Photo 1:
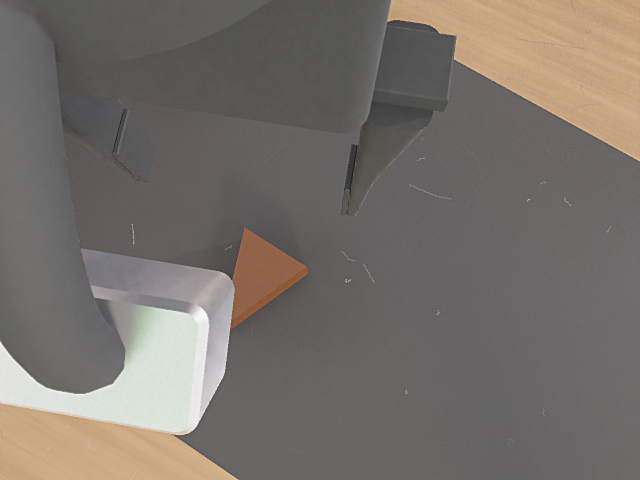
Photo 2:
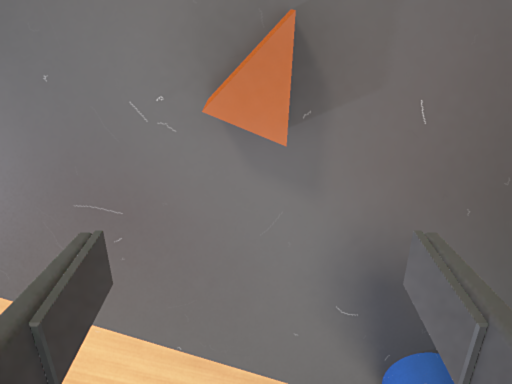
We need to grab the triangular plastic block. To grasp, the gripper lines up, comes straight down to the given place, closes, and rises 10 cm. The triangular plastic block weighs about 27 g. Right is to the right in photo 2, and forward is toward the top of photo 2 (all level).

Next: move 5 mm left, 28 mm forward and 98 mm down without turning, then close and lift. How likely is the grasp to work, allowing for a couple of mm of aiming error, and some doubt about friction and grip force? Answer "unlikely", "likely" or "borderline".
likely

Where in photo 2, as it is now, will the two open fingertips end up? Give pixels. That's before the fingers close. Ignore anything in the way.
[159, 83] and [333, 83]

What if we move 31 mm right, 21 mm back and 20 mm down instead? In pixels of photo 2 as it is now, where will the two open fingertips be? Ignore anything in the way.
[230, 275] and [469, 275]
